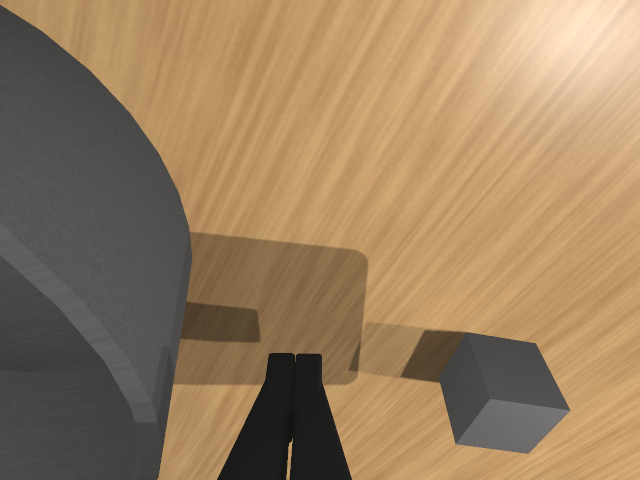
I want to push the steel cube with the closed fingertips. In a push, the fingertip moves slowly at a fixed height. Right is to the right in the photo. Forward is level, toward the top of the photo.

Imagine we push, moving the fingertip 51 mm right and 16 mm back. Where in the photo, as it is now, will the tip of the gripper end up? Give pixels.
[475, 406]

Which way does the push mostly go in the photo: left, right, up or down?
right

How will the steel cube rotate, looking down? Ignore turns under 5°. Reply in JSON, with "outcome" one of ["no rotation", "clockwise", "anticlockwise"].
{"outcome": "anticlockwise"}

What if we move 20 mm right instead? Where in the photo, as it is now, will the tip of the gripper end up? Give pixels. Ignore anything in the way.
[372, 370]

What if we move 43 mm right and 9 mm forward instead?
[465, 349]

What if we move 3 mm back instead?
[296, 376]
